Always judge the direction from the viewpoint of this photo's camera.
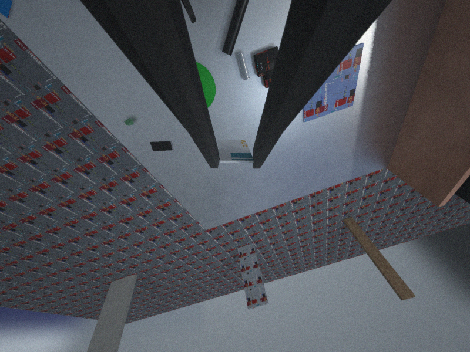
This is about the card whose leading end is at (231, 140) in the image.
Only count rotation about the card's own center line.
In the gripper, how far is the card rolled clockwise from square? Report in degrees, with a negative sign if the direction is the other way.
6.0
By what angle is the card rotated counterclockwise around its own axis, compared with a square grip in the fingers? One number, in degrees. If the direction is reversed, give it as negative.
-6.0
